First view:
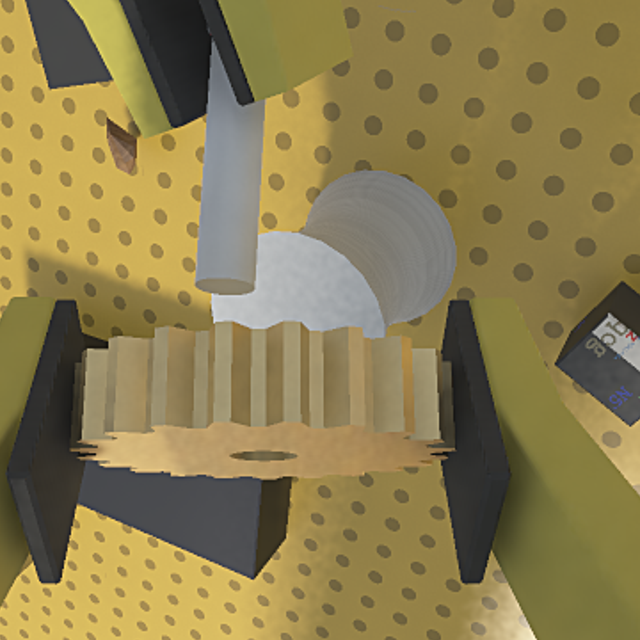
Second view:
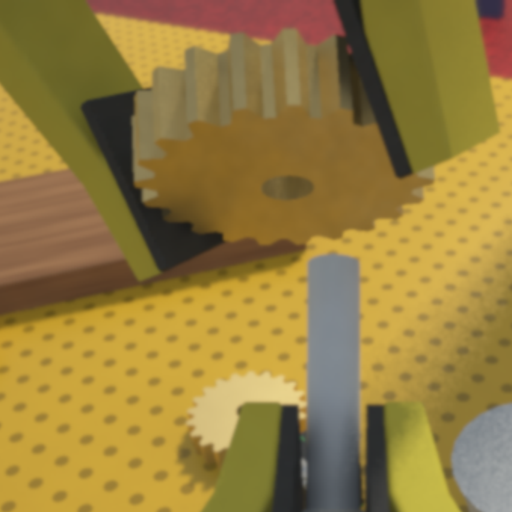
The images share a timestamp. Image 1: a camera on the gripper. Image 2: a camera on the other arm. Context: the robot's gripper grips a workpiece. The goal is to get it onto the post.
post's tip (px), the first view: (224, 286)
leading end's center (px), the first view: (264, 374)
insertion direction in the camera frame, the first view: [0.05, -0.97, 0.23]
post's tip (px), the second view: (333, 263)
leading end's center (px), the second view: (287, 188)
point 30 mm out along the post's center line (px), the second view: (334, 75)
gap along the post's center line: 12 mm
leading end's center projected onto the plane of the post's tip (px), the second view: (286, 264)
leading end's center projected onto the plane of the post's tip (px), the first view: (269, 279)
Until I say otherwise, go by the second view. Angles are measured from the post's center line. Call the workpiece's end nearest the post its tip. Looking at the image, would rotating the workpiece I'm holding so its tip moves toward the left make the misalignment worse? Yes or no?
No
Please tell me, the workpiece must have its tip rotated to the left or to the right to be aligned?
To the left.
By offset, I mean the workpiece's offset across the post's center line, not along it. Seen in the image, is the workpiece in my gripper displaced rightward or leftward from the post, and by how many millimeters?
Leftward, 7 mm
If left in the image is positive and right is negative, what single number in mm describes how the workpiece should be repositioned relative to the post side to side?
-7 mm
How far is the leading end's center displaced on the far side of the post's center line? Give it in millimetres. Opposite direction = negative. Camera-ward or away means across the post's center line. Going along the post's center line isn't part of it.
1
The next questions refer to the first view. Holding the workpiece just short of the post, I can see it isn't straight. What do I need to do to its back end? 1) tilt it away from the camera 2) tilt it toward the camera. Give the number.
1
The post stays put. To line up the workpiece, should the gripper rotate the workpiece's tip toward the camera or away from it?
Rotate the tip 3° toward the camera.
